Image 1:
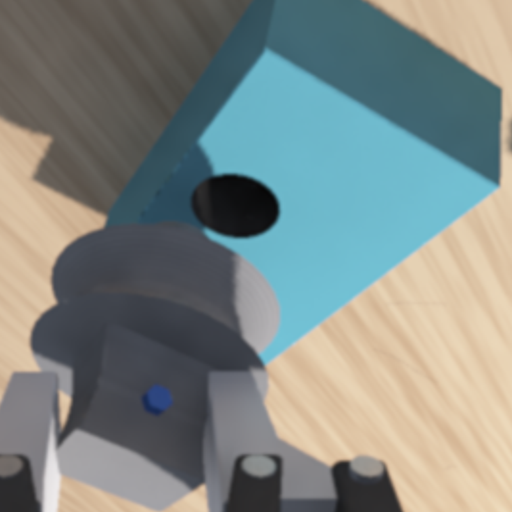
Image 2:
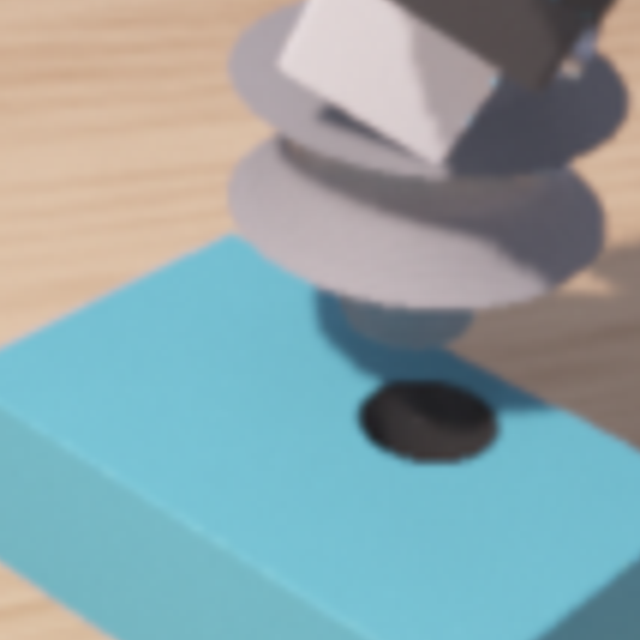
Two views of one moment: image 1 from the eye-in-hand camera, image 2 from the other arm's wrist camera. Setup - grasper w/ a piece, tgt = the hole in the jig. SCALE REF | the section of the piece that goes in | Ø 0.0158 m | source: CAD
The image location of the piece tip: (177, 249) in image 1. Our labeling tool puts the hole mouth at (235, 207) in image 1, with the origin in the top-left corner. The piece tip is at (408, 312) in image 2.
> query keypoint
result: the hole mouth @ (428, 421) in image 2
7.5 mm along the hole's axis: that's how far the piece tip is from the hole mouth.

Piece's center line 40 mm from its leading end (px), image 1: (132, 429)
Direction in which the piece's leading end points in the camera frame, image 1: [0.22, -0.86, 0.47]
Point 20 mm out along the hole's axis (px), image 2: (446, 264)
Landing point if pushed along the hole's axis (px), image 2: (402, 368)
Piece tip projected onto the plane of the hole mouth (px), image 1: (185, 219)

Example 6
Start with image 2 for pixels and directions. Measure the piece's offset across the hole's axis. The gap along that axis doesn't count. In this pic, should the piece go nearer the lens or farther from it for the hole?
Nearer

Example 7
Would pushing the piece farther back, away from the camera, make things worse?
Yes

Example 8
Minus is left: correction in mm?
3.7 mm

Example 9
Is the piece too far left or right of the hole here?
left

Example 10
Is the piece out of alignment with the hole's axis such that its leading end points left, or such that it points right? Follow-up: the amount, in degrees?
0°

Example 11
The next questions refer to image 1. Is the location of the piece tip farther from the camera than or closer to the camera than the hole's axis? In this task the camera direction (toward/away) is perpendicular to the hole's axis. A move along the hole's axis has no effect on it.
Farther

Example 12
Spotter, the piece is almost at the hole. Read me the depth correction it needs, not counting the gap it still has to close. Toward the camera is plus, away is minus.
+6.3 mm
